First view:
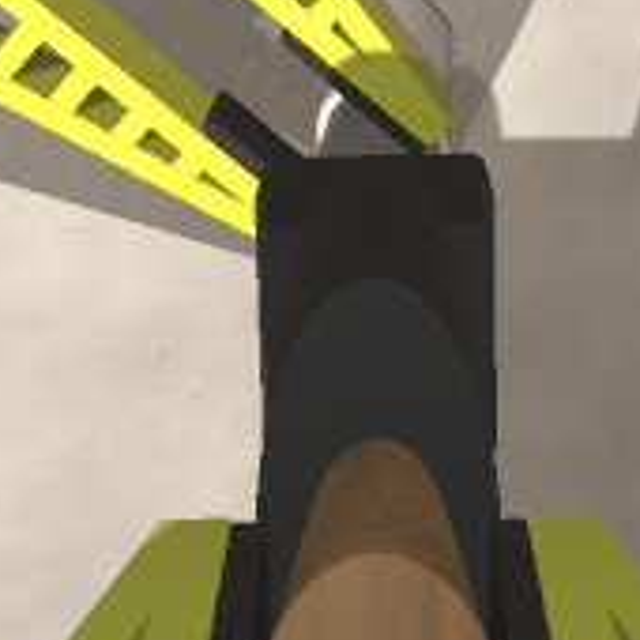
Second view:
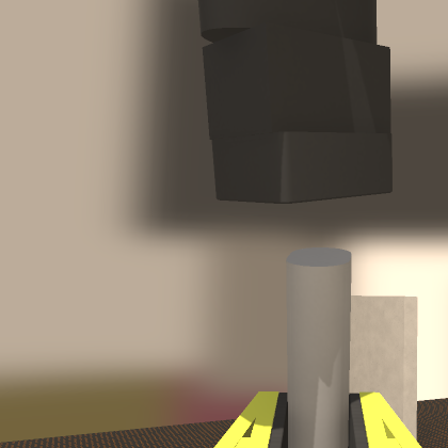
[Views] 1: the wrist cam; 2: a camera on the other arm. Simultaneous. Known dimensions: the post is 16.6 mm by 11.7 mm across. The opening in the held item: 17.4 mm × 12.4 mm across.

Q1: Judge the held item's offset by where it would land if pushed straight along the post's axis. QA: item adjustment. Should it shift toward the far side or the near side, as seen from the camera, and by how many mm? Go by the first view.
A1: Far side, 2.1 mm

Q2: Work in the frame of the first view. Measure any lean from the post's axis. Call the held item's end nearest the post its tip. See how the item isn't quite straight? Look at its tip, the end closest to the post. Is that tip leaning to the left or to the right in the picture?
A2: Left

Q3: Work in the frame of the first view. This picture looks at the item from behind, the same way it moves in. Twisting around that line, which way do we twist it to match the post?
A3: Counterclockwise.

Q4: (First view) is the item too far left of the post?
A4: no

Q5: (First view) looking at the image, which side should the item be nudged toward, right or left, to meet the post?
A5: left

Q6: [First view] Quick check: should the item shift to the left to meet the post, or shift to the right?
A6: It should shift to the left.
